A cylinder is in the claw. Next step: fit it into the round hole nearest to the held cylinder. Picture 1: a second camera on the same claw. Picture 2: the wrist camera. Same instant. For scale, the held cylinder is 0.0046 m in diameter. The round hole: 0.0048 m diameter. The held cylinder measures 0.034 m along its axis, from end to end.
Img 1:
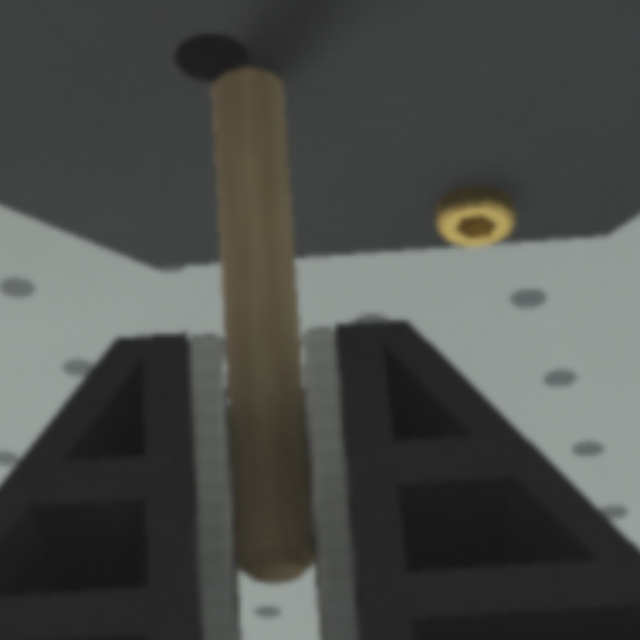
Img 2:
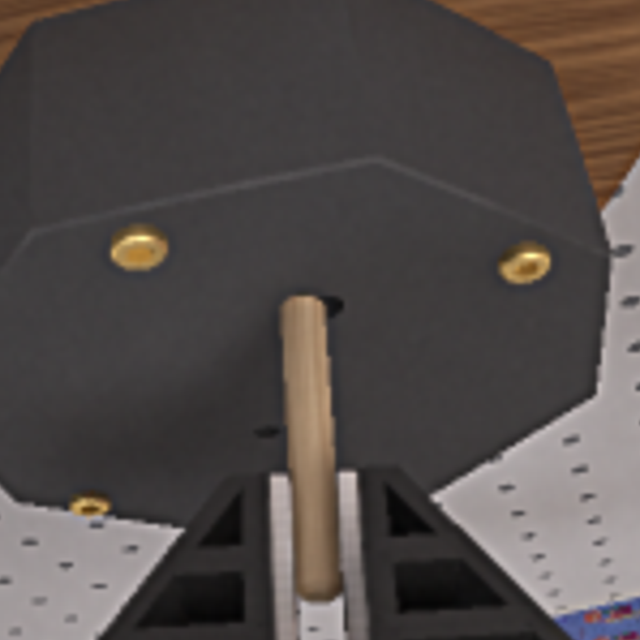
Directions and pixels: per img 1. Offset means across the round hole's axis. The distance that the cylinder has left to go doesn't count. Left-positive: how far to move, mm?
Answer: 2.3 mm

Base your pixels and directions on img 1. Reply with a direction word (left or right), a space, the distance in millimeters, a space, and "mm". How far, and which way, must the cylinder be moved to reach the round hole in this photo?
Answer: left 2.3 mm

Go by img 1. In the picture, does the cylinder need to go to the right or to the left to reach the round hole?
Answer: It needs to go to the left.

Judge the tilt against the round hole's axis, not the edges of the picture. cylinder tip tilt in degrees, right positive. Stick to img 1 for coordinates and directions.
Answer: -4

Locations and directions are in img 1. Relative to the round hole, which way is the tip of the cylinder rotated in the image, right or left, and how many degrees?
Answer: Left, 4 degrees

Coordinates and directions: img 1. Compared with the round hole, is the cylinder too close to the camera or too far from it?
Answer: Too far

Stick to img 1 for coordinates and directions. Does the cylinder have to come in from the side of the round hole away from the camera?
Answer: Yes

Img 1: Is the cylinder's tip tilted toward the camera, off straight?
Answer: Yes.

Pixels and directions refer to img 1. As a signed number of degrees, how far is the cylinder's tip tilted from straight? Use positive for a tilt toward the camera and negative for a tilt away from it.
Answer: +3°

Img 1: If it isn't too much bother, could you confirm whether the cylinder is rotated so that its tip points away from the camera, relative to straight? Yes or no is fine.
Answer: No
